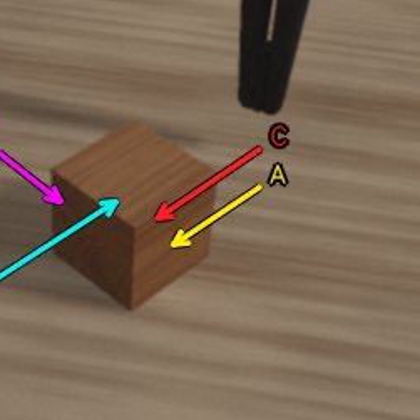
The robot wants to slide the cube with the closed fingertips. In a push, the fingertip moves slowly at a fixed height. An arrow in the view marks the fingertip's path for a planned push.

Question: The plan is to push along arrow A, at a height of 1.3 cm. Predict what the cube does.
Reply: It slides, and turns clockwise by about 35° (seen from above).

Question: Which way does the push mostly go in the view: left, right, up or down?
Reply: left
